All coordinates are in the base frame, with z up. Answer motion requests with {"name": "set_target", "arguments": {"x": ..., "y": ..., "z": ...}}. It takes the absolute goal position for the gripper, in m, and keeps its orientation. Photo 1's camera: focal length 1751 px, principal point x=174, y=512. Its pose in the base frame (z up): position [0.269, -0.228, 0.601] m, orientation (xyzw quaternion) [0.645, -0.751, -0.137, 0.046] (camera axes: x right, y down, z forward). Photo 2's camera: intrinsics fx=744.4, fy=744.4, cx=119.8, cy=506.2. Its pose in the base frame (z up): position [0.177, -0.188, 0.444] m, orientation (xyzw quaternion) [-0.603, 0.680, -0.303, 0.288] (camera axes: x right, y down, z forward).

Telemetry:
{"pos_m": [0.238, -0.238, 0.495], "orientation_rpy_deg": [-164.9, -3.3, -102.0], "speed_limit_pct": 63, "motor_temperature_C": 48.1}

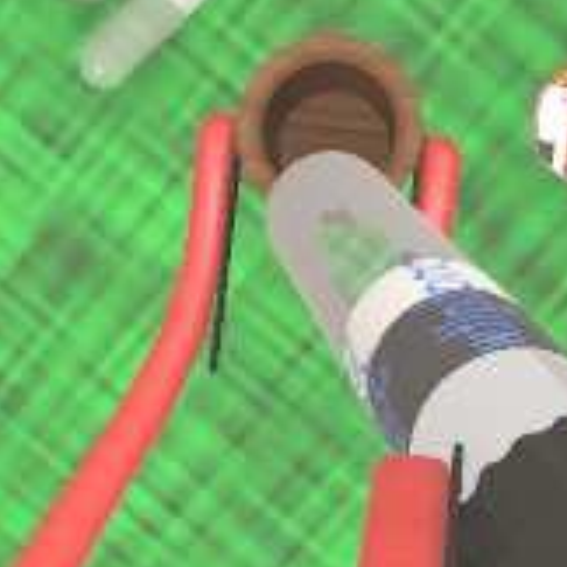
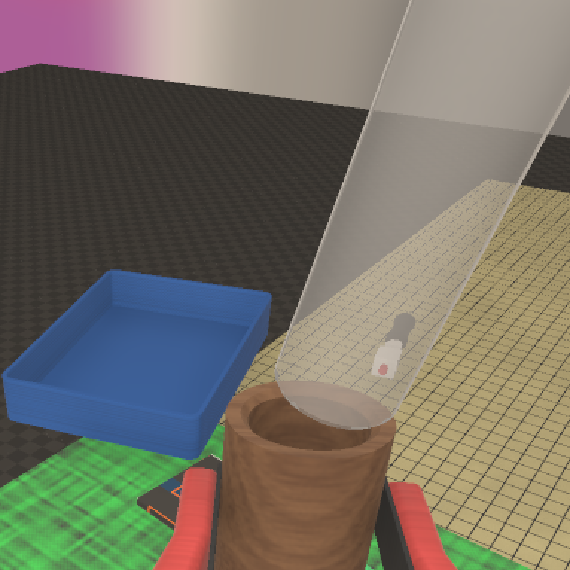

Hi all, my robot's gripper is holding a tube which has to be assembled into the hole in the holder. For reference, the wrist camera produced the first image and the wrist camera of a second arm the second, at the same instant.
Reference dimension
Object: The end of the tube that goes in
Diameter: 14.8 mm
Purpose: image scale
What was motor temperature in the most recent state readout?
48.1 C
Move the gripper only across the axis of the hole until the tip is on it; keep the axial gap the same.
{"name": "set_target", "arguments": {"x": 0.248, "y": -0.239, "z": 0.494}}
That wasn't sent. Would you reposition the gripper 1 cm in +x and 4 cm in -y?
{"name": "set_target", "arguments": {"x": 0.248, "y": -0.278, "z": 0.495}}
